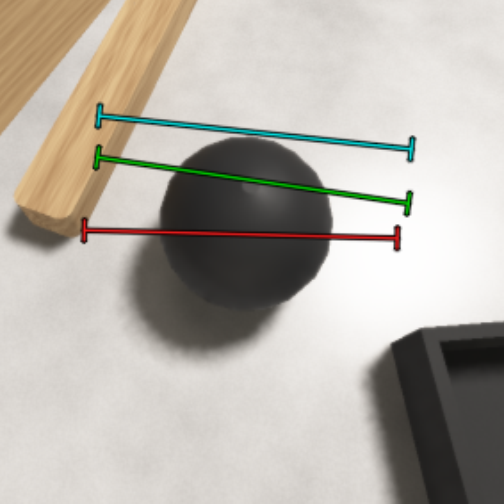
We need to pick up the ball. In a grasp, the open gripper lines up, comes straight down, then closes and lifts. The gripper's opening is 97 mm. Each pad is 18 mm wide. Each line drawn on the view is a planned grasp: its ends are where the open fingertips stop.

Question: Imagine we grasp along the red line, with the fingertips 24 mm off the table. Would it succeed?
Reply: Yes
